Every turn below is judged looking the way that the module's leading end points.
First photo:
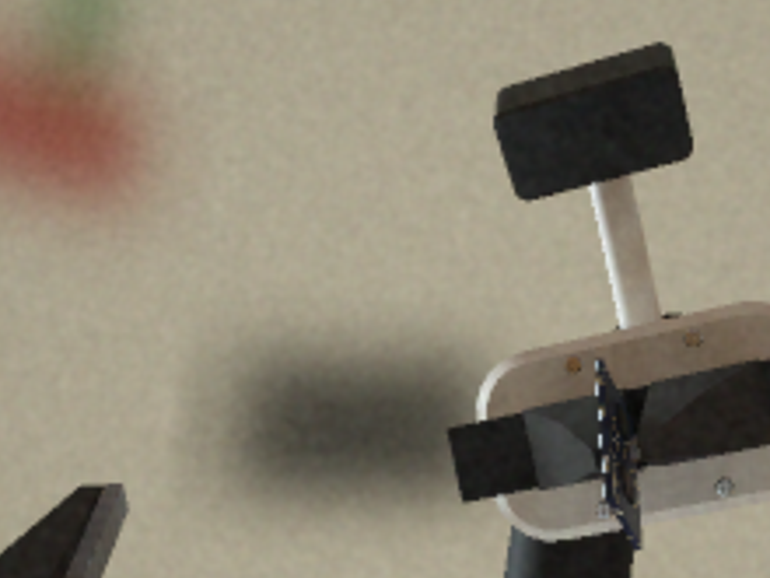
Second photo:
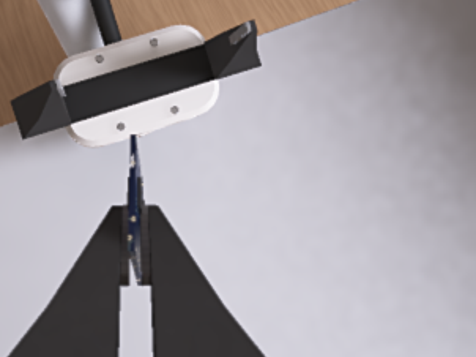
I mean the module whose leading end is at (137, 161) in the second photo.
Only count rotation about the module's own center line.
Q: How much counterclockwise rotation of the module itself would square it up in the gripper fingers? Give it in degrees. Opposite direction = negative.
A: -4
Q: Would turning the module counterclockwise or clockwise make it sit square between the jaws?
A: clockwise
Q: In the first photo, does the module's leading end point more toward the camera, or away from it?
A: toward
